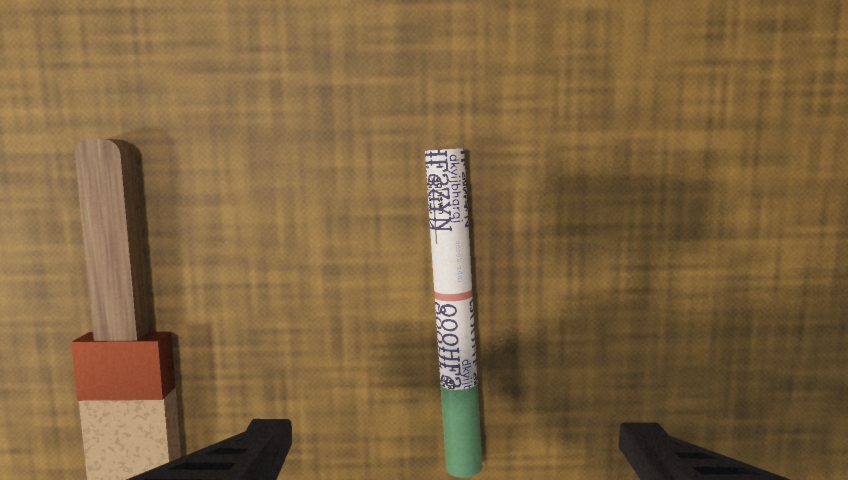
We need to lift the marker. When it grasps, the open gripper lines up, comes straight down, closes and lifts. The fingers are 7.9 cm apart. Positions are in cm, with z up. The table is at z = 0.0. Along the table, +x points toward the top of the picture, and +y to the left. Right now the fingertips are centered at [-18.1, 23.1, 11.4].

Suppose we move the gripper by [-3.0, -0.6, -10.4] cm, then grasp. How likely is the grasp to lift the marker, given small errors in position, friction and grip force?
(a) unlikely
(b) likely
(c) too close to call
c

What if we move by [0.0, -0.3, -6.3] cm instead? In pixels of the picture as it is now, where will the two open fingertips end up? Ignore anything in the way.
[339, 344] and [564, 346]

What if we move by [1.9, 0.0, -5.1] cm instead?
[324, 299] and [567, 302]

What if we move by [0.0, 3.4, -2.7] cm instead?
[192, 386] and [467, 389]

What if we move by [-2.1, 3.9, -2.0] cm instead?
[171, 467] and [453, 470]

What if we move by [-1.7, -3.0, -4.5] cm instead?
[418, 411] and [660, 414]

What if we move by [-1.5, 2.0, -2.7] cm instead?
[243, 435] and [514, 437]

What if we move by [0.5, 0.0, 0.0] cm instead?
[291, 412] and [619, 416]
